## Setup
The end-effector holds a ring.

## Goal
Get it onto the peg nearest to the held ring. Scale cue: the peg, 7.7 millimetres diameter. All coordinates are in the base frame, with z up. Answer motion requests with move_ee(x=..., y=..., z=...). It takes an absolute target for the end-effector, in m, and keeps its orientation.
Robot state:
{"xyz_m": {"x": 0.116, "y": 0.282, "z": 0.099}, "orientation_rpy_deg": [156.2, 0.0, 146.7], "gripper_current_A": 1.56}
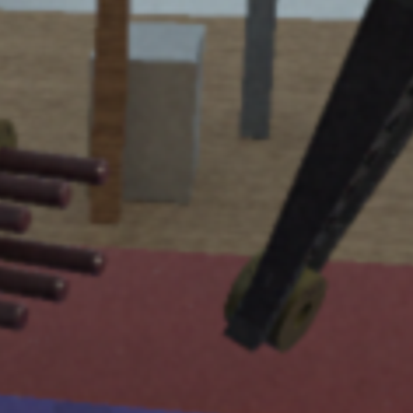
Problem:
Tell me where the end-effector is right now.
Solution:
{"x": 0.116, "y": 0.282, "z": 0.099}
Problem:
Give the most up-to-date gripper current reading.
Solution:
1.56 A
